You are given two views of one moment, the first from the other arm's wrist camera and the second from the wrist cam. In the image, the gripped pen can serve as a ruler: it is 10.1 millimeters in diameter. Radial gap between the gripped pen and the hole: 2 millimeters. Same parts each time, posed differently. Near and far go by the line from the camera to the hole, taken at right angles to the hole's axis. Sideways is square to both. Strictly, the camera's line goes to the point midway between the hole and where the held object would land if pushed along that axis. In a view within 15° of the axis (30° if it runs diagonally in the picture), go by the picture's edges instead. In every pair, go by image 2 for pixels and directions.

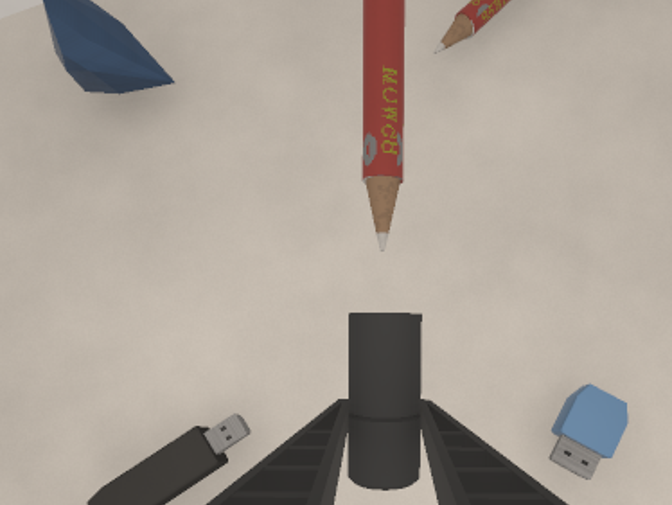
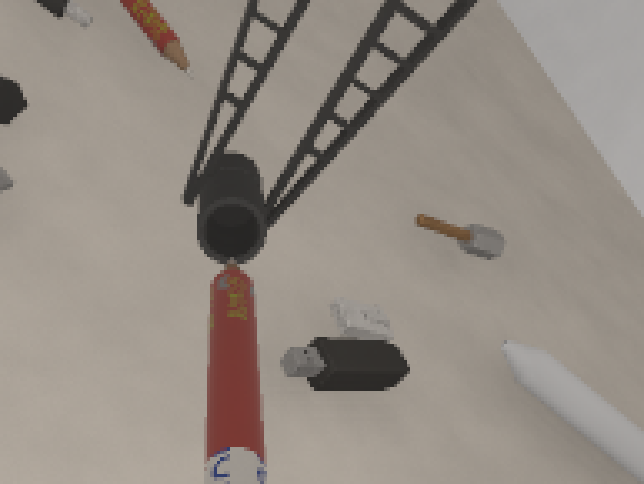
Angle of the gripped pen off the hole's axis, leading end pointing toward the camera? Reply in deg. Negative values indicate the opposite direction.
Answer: 0

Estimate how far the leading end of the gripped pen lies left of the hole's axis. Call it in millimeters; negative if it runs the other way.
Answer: +0.1

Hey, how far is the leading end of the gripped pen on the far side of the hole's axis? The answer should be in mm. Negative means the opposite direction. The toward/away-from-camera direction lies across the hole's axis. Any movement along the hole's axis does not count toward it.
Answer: +1.6

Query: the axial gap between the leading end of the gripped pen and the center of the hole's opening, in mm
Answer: 15.5

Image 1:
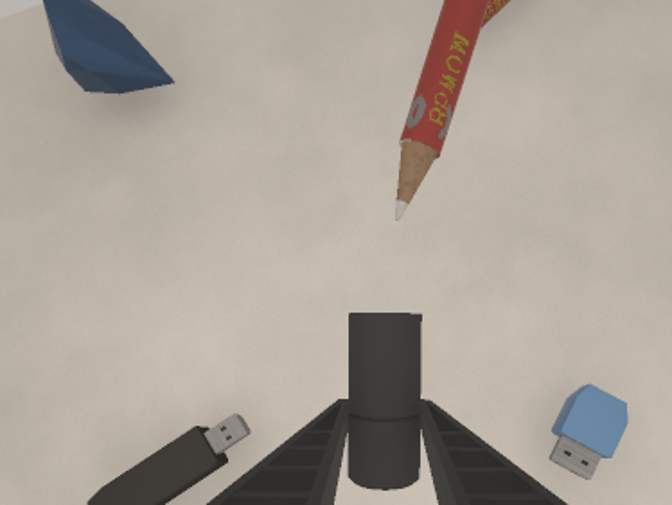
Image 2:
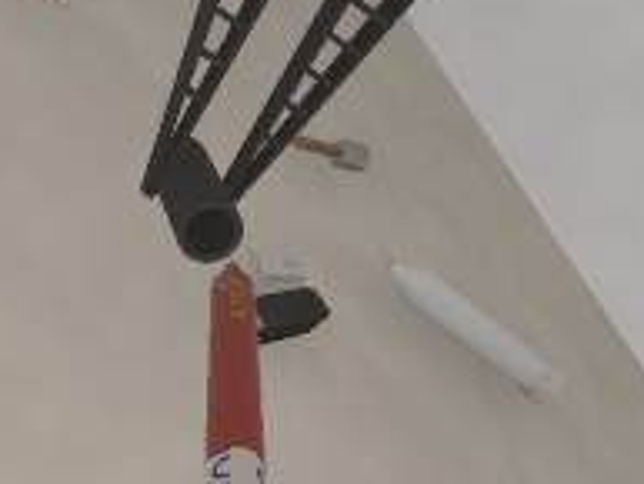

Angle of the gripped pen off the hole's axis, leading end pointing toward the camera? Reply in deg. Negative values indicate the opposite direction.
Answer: -15

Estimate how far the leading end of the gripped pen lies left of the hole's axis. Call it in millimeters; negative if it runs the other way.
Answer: -1.9

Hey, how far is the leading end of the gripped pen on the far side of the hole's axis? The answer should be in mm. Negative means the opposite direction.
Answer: -4.4

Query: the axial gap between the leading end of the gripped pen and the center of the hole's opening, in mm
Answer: 22.0

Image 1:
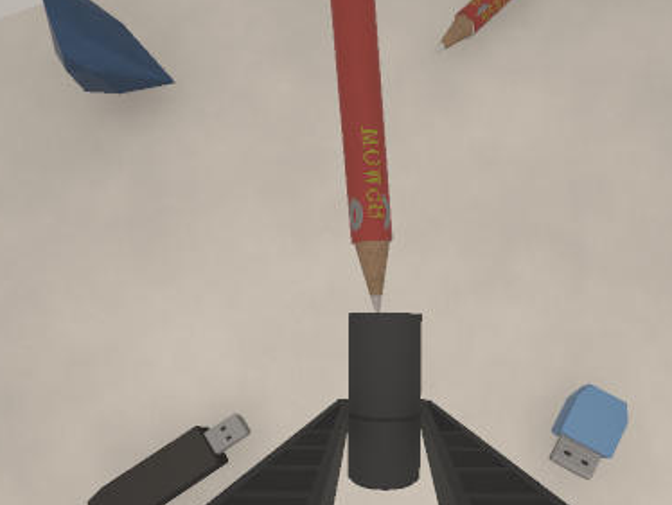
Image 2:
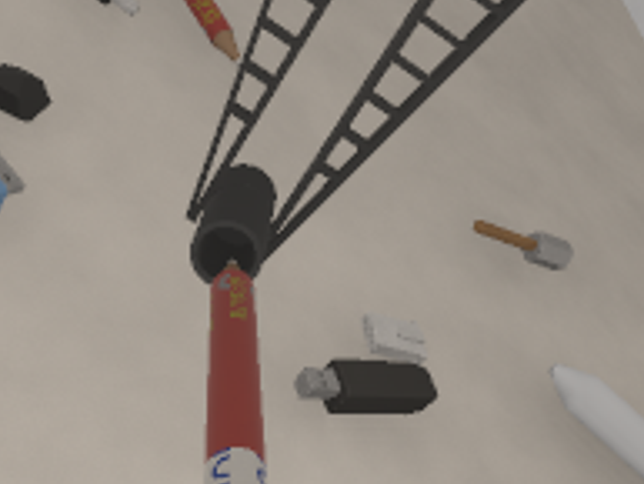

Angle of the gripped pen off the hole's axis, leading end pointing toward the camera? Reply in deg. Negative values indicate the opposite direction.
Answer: -4

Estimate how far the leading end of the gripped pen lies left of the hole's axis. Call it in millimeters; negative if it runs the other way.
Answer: -1.7

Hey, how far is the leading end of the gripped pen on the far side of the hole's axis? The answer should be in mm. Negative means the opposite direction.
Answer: +0.7

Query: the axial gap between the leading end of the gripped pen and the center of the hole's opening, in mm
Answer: 0.2

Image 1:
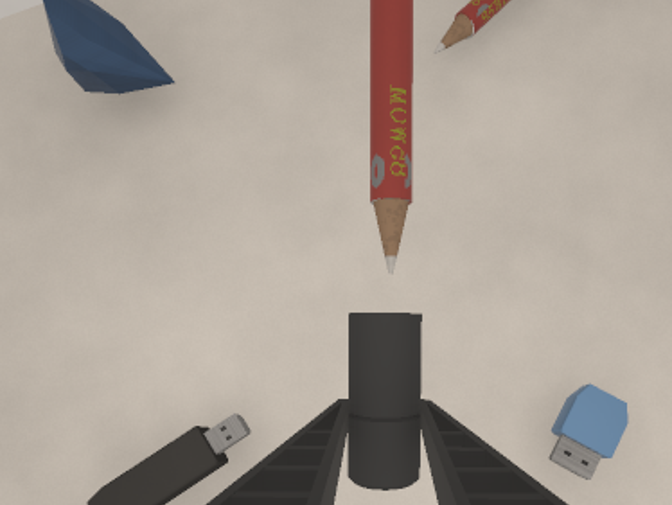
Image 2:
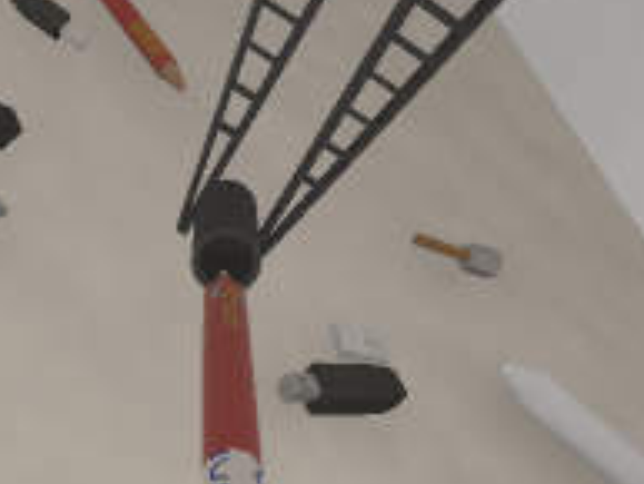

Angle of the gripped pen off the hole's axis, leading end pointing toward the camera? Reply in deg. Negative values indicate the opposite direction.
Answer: -1

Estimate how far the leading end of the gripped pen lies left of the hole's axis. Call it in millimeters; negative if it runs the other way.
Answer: +0.7

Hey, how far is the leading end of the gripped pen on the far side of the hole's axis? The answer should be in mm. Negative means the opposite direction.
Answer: -1.4

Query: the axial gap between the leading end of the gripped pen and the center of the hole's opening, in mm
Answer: 9.7
